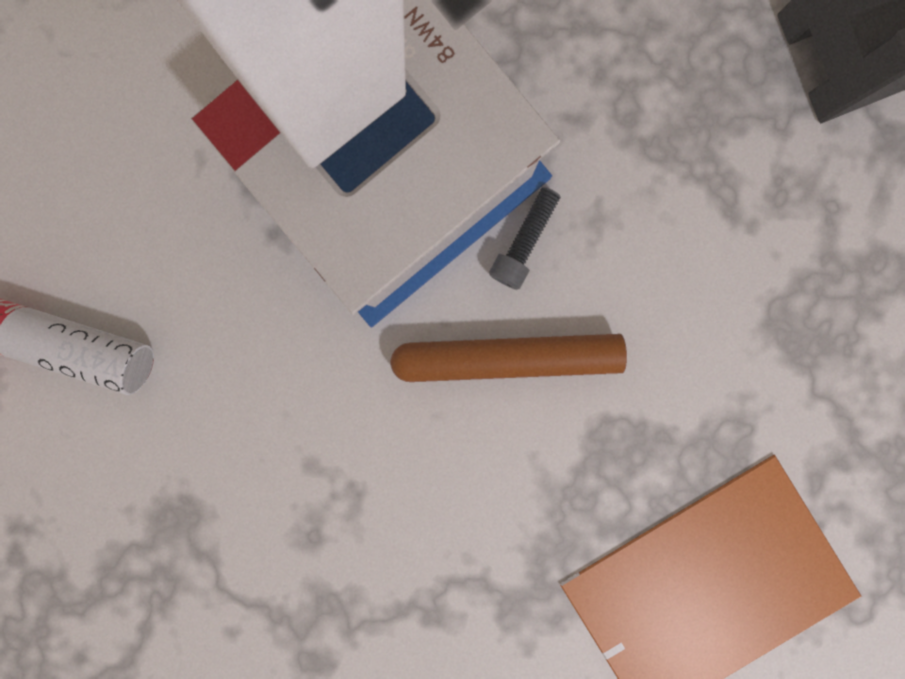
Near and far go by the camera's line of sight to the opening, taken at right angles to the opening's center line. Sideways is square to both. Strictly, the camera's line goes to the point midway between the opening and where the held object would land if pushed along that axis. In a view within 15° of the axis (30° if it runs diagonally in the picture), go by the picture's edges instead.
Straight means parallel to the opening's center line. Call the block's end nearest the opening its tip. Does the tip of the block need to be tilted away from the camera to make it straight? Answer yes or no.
no
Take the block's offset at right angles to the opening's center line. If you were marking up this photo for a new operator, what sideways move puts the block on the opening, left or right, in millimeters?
Right, 4.6 mm
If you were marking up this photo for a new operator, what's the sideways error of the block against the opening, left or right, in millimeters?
Left, 4.6 mm
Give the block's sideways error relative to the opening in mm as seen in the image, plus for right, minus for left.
-4.6 mm
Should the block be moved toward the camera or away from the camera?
toward the camera
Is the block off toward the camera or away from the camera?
away from the camera
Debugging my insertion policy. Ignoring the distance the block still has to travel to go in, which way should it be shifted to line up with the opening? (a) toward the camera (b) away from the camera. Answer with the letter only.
a
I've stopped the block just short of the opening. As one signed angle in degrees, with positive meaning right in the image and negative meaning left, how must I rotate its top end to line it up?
-3°
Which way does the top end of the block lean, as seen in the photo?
Right
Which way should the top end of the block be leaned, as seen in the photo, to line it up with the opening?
Left
